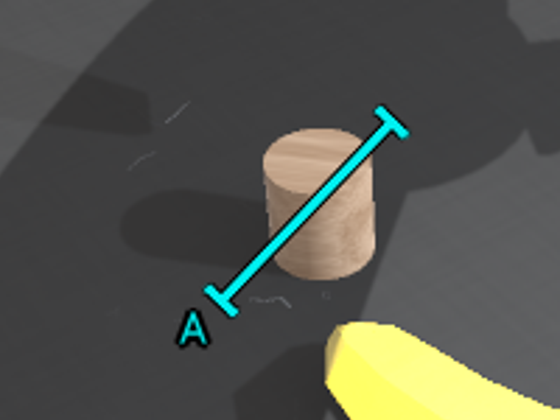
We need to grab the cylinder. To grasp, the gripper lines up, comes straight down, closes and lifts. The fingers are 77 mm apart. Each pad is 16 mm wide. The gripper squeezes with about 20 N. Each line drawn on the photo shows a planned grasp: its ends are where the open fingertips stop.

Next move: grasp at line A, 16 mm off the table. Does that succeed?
Yes.
